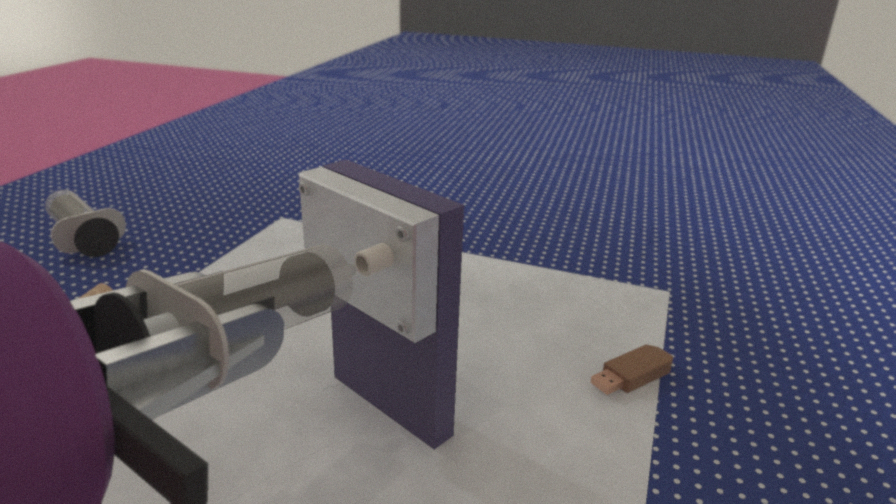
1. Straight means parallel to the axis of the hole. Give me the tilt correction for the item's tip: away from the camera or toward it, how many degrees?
Toward the camera, 11°

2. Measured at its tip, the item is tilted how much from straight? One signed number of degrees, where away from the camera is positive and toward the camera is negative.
+11°

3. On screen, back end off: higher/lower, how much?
Higher, 3°
